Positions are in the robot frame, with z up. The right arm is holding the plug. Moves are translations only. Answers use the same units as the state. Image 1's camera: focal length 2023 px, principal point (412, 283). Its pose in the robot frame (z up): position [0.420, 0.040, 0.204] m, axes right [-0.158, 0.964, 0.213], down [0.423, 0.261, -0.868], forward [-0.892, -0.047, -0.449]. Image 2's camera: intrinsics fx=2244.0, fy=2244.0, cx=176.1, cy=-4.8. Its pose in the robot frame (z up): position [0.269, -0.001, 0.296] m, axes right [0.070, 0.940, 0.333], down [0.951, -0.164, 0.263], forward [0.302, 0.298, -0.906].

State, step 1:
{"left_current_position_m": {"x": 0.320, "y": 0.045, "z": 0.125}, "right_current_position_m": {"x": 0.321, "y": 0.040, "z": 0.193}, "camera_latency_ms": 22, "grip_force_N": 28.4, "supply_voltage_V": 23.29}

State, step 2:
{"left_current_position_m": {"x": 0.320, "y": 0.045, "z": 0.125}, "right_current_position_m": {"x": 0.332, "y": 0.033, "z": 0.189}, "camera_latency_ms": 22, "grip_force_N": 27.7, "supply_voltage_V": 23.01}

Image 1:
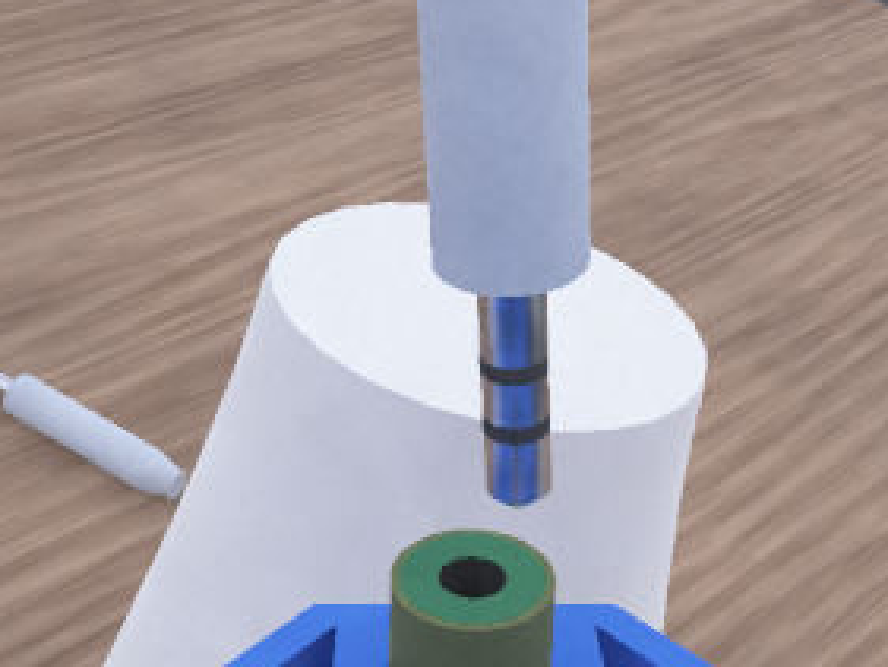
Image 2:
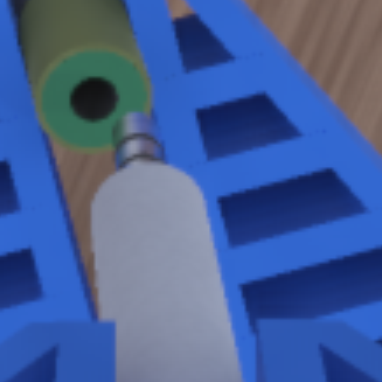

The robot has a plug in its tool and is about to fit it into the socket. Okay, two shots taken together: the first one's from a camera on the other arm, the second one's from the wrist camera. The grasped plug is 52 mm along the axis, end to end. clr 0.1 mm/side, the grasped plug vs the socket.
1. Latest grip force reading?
27.7 N

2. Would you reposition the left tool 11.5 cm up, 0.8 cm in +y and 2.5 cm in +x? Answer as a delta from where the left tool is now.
{"x": 0.025, "y": 0.008, "z": 0.115}

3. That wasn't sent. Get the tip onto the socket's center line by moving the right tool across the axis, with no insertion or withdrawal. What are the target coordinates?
{"x": 0.332, "y": 0.031, "z": 0.189}

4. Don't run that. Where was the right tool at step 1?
{"x": 0.321, "y": 0.040, "z": 0.193}
